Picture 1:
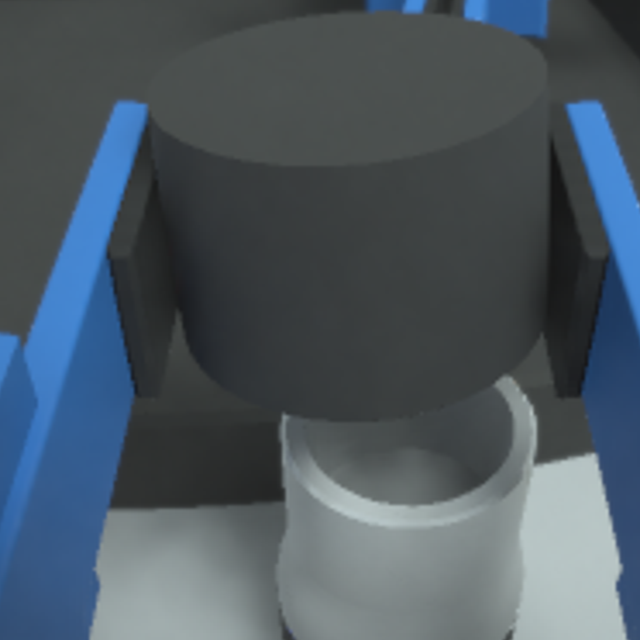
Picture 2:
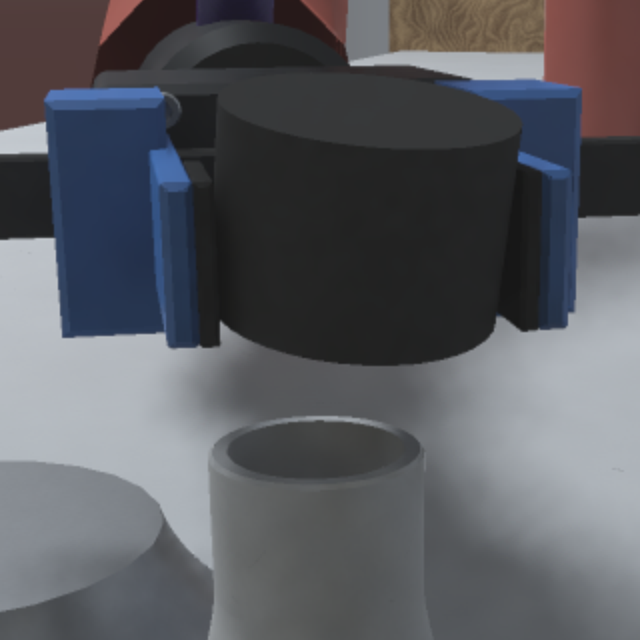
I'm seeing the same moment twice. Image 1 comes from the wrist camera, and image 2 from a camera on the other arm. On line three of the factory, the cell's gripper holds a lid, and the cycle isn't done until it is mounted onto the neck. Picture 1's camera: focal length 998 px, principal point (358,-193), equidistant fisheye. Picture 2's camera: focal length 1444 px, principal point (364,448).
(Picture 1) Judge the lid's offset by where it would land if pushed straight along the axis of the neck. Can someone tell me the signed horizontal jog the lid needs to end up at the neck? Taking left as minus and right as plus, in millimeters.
+4 mm
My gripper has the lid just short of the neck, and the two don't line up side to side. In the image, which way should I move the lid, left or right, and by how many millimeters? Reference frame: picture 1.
Right, 4 mm
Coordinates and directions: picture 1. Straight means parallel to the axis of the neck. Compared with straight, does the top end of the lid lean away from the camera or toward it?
away
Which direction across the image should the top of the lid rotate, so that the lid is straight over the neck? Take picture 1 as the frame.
Right
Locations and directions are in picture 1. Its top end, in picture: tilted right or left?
left
